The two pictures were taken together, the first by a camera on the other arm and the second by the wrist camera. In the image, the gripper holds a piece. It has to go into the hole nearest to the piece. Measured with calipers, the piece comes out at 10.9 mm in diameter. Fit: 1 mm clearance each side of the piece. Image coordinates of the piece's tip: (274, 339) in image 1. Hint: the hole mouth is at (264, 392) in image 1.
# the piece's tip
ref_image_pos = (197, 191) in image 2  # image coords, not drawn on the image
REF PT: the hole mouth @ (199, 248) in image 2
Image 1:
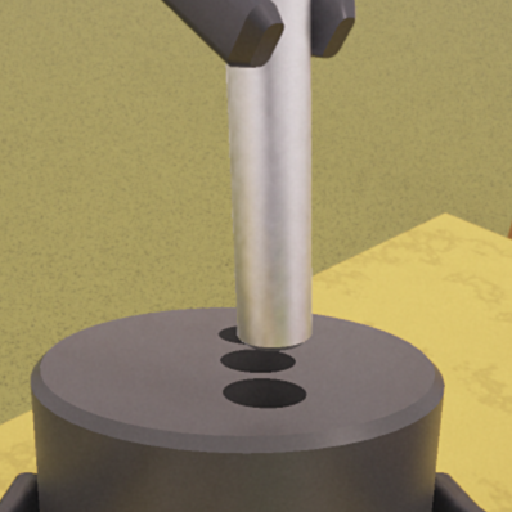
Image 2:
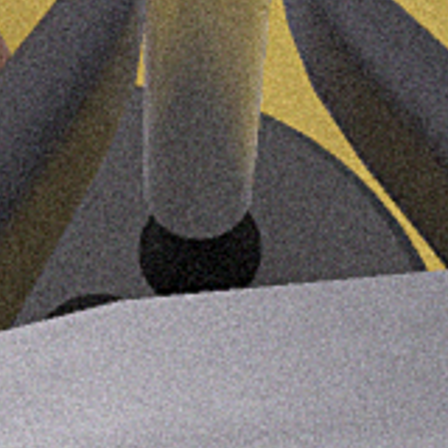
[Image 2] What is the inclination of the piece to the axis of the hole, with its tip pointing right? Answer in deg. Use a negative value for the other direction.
-5
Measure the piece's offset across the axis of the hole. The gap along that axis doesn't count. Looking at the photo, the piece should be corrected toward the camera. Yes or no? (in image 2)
Yes
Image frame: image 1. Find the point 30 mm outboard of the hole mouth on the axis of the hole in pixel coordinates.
(270, 194)
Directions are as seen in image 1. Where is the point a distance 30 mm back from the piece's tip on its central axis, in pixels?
(269, 129)
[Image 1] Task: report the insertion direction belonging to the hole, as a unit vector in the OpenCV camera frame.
[0.00, 0.94, 0.33]
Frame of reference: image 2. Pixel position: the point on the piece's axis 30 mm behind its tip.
(205, 36)
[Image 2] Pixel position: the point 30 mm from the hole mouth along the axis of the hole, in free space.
(176, 110)
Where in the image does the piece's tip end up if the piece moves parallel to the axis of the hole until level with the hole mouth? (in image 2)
(203, 230)
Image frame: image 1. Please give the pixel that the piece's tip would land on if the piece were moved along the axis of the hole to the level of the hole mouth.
(272, 396)
